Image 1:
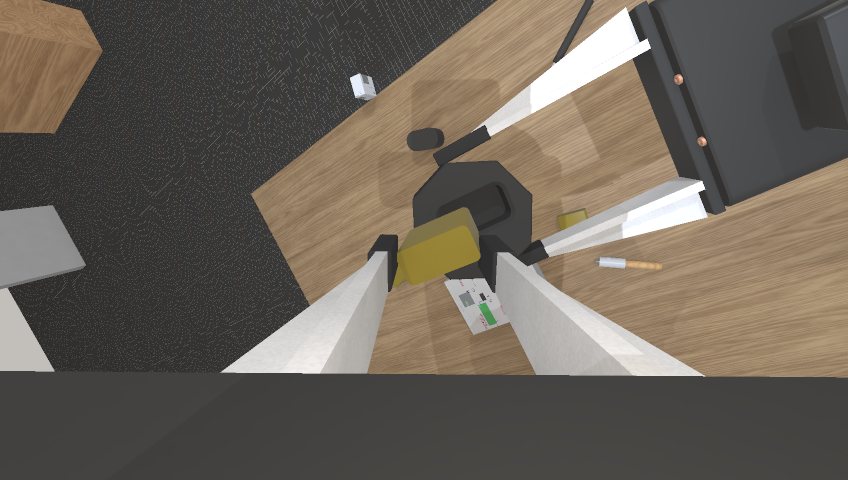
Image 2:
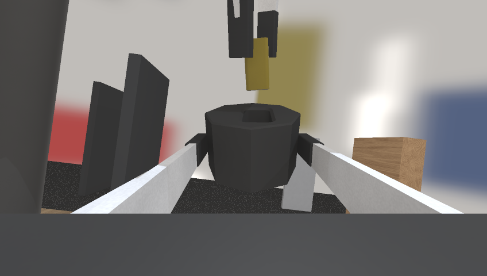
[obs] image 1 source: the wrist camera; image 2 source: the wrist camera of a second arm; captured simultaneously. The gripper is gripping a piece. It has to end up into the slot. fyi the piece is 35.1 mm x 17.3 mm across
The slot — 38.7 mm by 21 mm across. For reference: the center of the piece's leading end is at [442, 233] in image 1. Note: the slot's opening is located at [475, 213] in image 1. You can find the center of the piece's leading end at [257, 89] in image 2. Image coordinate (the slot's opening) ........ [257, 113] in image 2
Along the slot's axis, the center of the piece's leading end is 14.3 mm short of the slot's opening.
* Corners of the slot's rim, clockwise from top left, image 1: [436, 211], [500, 182], [514, 216], [452, 244]
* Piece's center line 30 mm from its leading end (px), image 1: [438, 252]
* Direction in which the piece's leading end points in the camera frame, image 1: [0.12, -0.31, 0.94]
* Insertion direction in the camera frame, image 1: [0.00, -0.20, 0.98]
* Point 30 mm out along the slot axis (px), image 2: [257, 71]
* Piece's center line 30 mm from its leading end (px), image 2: [256, 50]
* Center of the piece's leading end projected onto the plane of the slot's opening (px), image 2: [257, 107]
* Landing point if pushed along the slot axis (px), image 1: [441, 228]
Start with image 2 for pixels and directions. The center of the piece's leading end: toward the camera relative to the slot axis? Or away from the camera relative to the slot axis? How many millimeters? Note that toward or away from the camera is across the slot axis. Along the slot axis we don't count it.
Away, 21 mm
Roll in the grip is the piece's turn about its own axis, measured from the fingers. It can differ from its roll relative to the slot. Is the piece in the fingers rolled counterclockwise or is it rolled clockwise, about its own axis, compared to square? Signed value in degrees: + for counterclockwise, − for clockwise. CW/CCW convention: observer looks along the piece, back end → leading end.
26
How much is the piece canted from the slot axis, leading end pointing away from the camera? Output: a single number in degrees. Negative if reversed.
-9
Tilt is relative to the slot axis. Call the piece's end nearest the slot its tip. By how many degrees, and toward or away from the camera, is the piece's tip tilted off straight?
9 degrees, toward the camera.
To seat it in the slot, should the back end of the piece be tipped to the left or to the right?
right
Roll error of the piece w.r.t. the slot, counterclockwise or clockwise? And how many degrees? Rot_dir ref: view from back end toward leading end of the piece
0°
